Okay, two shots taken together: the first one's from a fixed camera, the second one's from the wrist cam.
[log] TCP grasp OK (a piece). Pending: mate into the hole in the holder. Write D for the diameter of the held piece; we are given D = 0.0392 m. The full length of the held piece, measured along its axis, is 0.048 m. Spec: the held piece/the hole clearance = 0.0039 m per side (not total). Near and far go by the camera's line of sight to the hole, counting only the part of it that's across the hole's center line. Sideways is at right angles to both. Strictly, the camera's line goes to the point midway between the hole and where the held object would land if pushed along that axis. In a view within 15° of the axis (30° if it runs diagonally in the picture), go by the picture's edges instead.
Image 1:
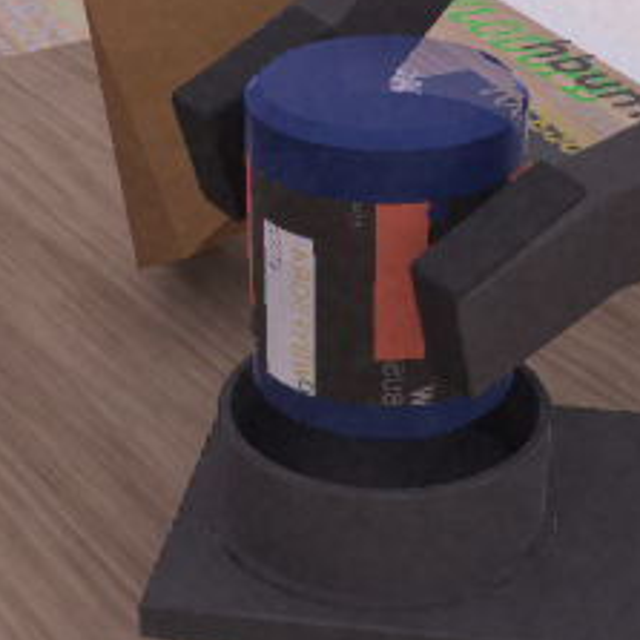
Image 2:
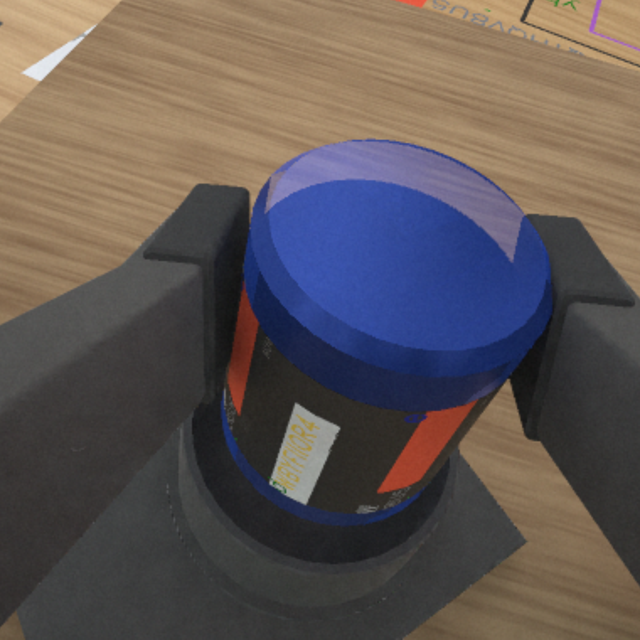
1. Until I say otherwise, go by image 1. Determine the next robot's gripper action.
It's lined up and straight, so slide it straight in.
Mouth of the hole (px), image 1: (384, 400)
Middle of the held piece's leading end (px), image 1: (382, 377)
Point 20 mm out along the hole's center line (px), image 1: (386, 284)
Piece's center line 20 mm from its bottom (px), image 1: (384, 259)
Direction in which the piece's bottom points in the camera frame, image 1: [0.00, 0.87, 0.50]
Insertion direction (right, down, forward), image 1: [0.00, 0.87, 0.49]
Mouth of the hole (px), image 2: (324, 423)
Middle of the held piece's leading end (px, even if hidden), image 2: (332, 415)
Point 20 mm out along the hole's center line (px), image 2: (348, 365)
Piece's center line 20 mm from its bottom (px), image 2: (358, 353)
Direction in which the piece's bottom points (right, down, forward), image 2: [-0.19, 0.68, 0.71]
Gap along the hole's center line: 3.7 mm
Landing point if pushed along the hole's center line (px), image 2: (328, 425)
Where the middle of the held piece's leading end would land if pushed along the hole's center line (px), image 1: (382, 398)
